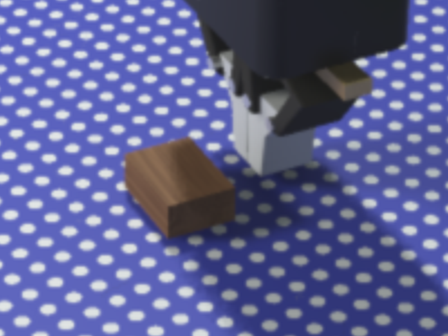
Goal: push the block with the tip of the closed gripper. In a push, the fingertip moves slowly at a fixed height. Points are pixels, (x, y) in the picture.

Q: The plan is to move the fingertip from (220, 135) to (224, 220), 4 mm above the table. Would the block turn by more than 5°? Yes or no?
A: Yes
